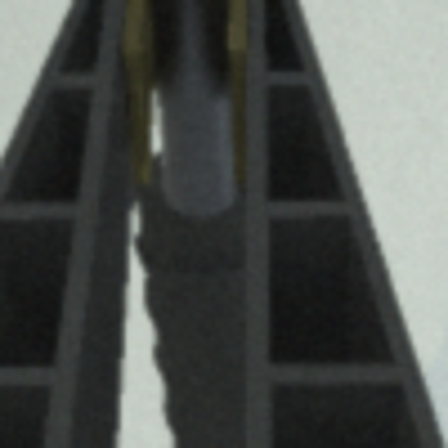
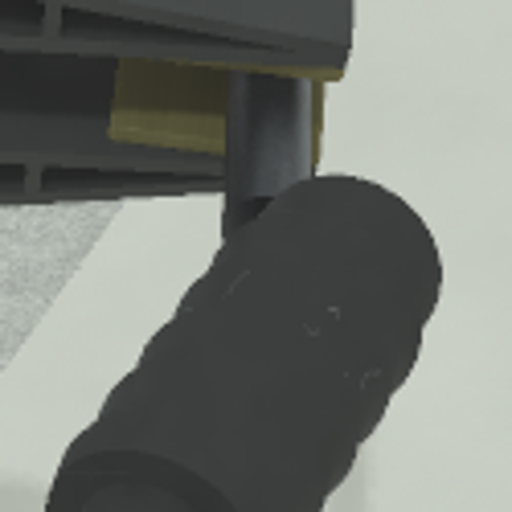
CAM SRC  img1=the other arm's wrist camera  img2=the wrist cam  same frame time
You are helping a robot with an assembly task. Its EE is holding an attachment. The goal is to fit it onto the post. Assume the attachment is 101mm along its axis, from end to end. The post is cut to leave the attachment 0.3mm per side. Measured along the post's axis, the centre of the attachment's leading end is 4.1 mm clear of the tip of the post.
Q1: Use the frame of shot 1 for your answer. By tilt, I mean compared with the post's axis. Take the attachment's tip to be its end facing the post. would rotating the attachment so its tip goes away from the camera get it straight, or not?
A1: no

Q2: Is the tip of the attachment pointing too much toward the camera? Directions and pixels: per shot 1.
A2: No

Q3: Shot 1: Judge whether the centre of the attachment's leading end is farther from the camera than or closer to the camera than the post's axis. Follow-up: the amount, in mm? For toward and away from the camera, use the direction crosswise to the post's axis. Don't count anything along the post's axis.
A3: 7.2 mm farther

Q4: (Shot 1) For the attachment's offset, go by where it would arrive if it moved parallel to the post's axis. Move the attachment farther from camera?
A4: No

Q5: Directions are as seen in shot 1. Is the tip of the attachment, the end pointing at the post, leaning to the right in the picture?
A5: No

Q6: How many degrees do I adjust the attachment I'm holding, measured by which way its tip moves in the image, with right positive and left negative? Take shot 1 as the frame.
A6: 5.5°

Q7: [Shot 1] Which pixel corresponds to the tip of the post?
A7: x=200, y=188

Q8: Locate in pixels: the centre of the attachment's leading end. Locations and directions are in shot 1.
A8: x=207, y=166

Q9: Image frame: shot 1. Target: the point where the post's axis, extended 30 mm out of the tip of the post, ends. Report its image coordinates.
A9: x=209, y=350

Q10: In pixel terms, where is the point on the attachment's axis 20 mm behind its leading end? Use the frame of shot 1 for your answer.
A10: x=230, y=316

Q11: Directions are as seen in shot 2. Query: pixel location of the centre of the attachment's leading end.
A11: x=345, y=266

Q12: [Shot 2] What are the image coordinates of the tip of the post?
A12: x=266, y=230

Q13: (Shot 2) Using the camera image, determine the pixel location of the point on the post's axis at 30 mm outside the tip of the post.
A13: x=260, y=480

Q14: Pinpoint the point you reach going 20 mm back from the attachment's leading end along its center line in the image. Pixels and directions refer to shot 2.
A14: x=261, y=388

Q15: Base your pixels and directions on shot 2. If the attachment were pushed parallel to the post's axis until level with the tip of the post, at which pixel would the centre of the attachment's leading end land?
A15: x=344, y=234

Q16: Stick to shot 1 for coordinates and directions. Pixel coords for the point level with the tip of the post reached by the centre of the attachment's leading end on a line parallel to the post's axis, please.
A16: x=206, y=142

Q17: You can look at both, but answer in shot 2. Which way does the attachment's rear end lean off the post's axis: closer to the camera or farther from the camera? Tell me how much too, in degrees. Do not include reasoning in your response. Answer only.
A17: 12.3° closer

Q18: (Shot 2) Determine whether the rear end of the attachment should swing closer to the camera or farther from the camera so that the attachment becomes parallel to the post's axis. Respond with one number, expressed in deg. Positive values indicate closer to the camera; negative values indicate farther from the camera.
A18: -12.3
